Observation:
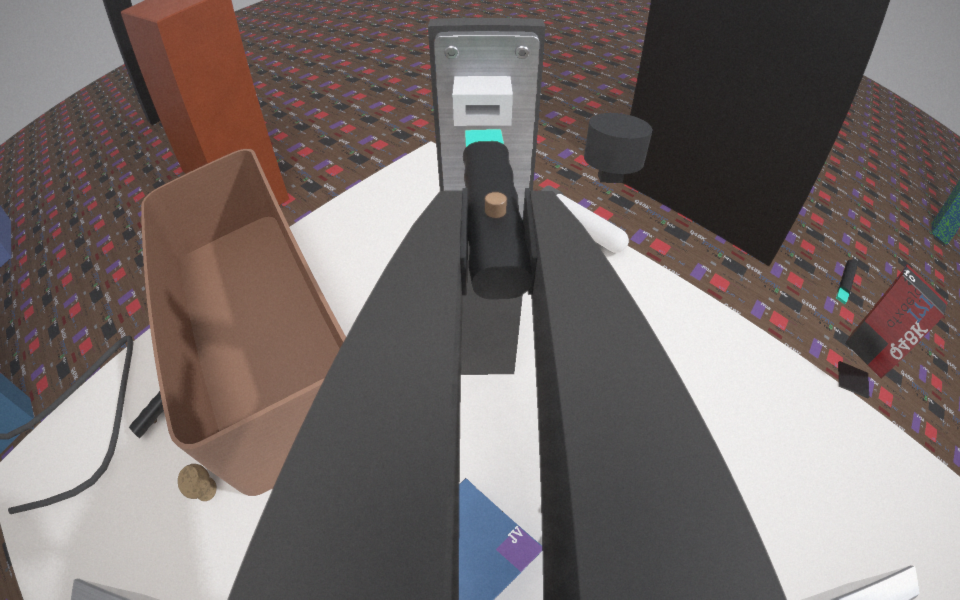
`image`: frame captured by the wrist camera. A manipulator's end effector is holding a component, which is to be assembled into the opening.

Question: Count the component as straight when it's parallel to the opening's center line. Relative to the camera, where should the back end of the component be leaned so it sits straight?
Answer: Away from the camera

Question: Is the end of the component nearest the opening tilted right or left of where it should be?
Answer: left

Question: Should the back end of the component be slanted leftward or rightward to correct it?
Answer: It should be slanted leftward.

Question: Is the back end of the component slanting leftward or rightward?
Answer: It slants rightward.

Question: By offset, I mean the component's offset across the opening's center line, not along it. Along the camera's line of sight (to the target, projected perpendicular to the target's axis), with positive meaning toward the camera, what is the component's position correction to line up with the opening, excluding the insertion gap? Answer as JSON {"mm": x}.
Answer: {"mm": 2.3}

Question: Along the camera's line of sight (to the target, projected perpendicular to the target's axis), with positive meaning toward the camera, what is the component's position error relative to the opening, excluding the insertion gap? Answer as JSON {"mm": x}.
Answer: {"mm": -2.3}
